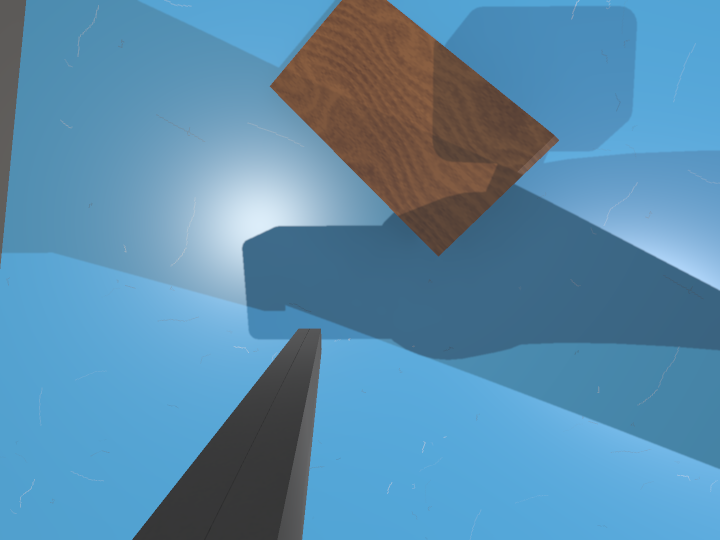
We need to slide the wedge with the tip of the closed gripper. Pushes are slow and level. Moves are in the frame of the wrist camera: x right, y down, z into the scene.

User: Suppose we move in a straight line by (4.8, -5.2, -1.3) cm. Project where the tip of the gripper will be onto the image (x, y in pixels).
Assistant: (441, 199)

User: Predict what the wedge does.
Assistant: It slides, and turns counterclockwise by about 20° (seen from above).

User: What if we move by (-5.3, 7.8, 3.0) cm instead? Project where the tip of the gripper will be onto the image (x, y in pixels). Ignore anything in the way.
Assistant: (205, 493)
